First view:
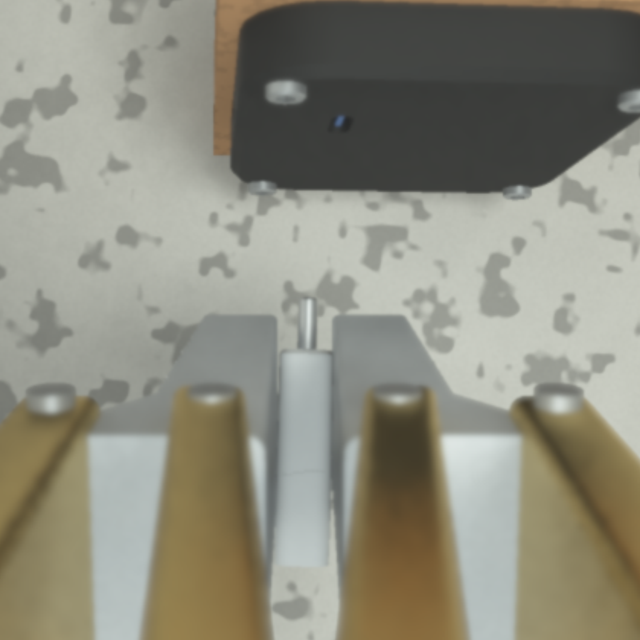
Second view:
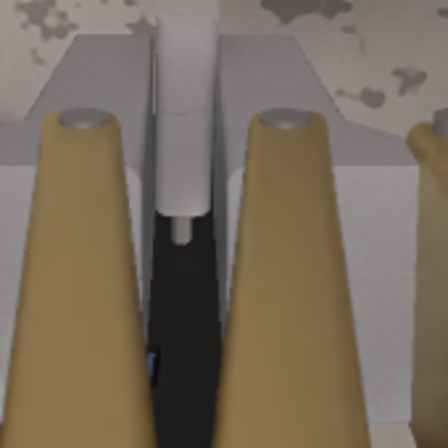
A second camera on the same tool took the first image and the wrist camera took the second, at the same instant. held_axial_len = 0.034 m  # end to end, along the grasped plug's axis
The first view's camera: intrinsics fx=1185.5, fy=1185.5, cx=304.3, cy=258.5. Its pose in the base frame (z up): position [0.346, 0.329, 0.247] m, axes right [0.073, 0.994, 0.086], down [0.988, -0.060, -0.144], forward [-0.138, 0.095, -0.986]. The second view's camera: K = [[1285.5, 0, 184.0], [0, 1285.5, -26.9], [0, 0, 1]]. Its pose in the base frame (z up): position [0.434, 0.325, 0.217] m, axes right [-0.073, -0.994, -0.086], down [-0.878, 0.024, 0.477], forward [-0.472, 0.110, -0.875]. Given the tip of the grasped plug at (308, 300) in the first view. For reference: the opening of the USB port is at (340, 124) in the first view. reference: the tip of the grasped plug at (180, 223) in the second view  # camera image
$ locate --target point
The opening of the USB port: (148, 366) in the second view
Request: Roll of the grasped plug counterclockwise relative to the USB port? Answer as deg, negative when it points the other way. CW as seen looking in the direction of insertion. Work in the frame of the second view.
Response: 5
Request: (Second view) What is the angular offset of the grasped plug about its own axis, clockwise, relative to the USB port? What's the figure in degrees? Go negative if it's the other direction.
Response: -5
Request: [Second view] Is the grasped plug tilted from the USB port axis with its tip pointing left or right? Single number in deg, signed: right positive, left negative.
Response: -1
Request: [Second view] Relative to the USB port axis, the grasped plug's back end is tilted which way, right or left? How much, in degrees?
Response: Right, 1 degree
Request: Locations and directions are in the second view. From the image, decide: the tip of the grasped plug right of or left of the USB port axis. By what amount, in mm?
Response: Right, 4.4 mm
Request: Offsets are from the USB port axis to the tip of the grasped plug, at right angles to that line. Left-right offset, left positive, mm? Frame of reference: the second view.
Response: -4.4 mm
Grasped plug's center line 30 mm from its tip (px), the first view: (302, 530)
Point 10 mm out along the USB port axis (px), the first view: (340, 197)
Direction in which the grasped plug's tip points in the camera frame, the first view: [0.03, -0.99, 0.15]
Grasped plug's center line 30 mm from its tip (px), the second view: (187, 20)
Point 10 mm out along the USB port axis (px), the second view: (147, 310)
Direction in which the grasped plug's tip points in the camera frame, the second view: [-0.03, 0.88, 0.48]
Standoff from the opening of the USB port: 23.9 mm
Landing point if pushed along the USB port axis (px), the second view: (181, 362)
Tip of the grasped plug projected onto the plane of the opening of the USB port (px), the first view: (308, 126)
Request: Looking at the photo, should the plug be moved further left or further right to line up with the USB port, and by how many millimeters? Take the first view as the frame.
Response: Further right, 4.4 mm
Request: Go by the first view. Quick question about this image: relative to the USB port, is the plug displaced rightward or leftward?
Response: It's displaced leftward.
